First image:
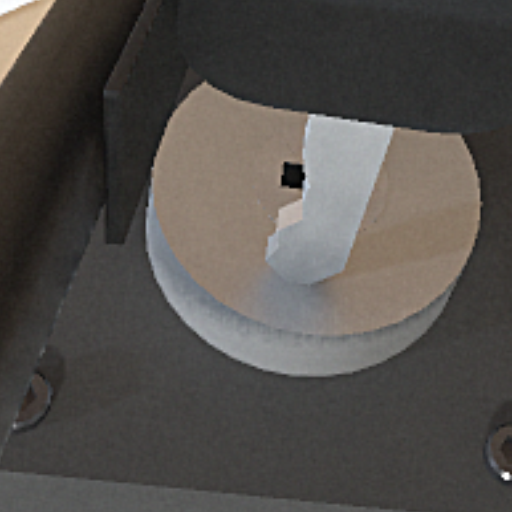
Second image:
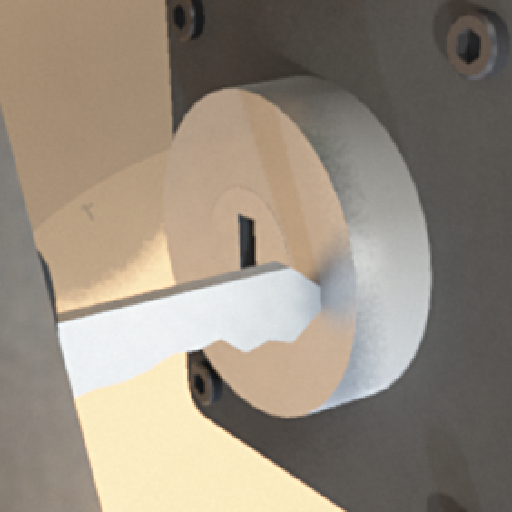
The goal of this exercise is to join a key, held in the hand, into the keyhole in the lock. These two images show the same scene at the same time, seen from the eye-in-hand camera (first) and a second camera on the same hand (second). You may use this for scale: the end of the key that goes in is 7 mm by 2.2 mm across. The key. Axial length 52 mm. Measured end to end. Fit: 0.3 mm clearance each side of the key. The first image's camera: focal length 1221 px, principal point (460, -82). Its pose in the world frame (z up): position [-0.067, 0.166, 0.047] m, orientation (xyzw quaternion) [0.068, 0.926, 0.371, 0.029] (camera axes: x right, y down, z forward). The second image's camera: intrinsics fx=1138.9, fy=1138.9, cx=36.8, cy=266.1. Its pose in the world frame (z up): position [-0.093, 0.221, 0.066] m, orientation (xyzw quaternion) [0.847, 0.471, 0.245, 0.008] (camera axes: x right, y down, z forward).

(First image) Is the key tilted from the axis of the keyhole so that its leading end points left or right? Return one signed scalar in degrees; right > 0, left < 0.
-0.1

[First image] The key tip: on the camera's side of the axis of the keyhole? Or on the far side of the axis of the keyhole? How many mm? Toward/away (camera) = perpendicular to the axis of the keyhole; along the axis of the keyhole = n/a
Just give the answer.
10.0 mm to the camera's side

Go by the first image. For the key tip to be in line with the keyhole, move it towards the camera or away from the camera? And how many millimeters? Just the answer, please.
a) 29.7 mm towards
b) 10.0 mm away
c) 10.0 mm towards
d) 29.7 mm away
b

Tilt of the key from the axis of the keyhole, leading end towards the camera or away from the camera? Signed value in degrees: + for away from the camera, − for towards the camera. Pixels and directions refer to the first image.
-0.6

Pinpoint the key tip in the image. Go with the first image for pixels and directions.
(299, 272)

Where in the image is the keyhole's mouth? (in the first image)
(321, 179)

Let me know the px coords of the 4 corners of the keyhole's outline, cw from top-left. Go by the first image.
(283, 161), (361, 173), (359, 198), (280, 186)

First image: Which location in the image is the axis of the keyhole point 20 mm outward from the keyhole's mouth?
(361, 46)

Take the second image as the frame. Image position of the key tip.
(313, 295)

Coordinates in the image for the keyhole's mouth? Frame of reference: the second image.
(248, 255)

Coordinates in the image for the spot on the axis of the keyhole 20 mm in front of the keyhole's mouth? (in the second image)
(56, 301)

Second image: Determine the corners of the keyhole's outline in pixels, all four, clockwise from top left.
(238, 213), (255, 219), (258, 296), (241, 289)

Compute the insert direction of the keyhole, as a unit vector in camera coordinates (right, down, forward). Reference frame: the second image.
[0.91, -0.21, 0.36]

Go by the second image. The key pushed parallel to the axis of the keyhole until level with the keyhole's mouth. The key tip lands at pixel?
(314, 295)

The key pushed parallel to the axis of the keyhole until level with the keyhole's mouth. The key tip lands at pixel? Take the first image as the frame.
(298, 273)
